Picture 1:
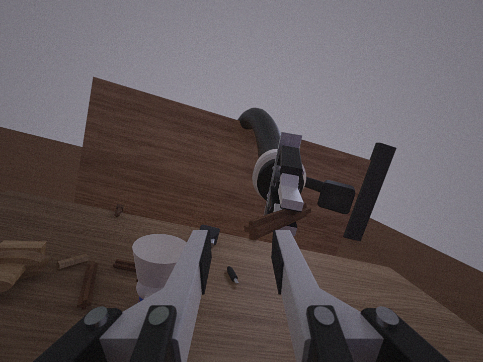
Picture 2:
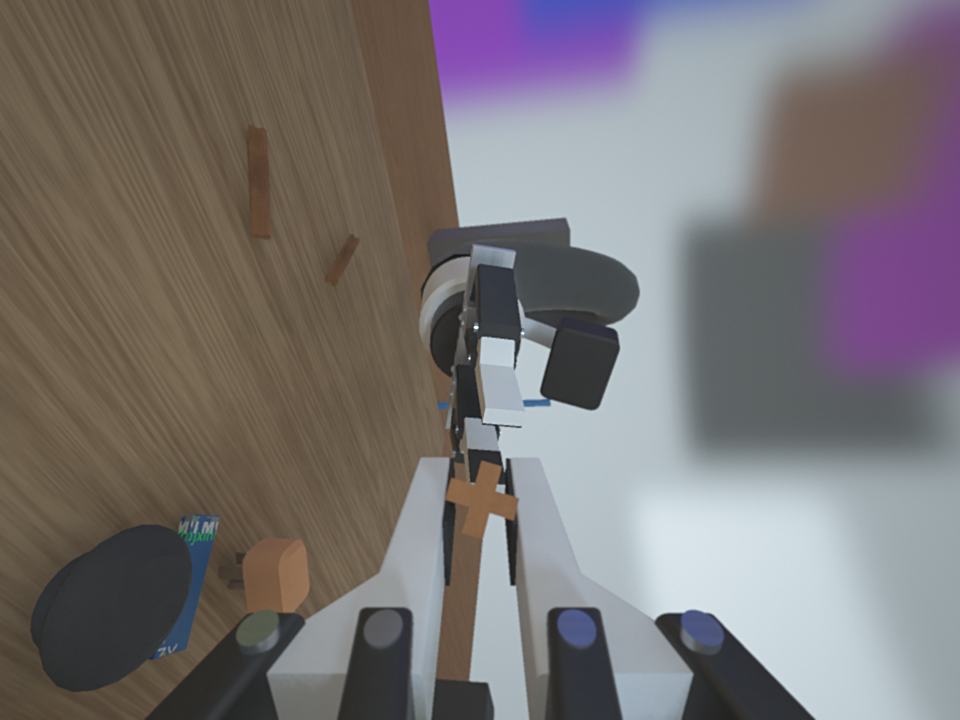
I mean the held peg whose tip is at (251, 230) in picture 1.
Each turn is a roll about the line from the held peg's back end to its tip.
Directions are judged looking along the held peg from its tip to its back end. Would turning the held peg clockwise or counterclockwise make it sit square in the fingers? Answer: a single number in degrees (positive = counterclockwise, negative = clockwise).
-16

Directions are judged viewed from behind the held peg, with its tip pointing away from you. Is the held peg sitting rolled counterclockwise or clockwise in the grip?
clockwise

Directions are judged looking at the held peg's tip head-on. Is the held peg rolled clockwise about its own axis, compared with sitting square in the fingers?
no
